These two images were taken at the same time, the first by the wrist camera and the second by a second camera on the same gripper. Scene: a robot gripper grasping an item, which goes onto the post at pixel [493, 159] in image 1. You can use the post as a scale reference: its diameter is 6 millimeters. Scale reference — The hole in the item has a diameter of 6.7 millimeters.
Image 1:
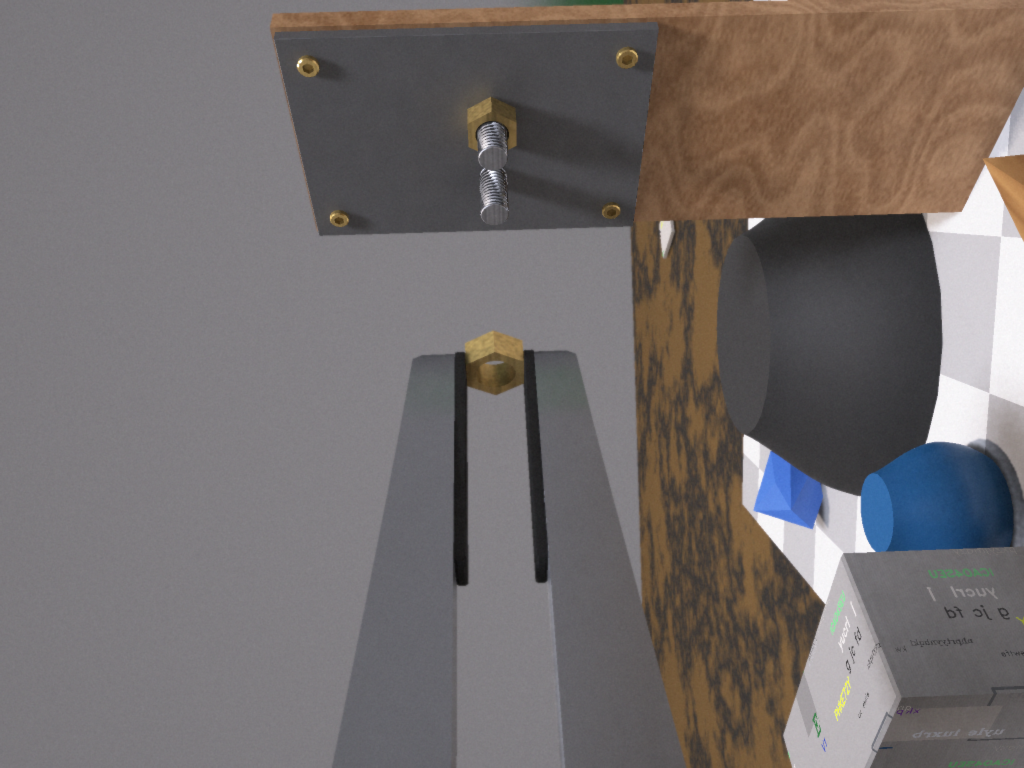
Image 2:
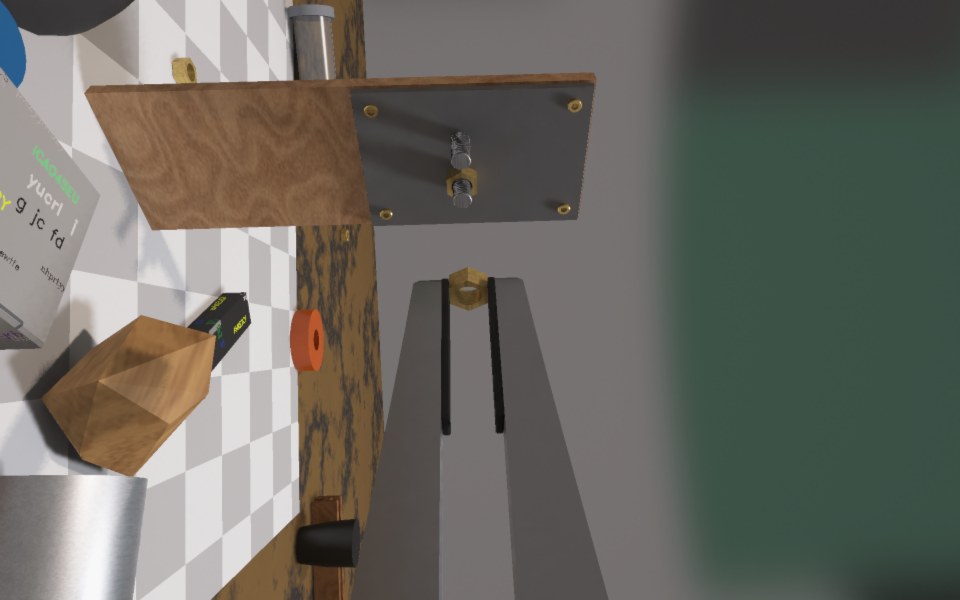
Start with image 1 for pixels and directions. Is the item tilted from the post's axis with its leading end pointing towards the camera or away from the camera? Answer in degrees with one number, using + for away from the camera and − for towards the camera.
2

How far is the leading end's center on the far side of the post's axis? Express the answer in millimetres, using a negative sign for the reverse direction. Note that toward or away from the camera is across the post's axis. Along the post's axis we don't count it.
6.4

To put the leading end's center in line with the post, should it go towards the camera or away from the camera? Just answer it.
towards
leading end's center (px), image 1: [493, 351]
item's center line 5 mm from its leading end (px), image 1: [495, 373]
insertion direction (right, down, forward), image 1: [-0.04, -0.79, 0.62]
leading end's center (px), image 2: [468, 281]
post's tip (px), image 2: [462, 201]
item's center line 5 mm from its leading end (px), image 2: [468, 295]
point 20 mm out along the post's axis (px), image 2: [463, 242]
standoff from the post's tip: 43.1 mm
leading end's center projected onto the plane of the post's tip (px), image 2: [465, 183]
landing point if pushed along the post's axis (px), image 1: [488, 185]
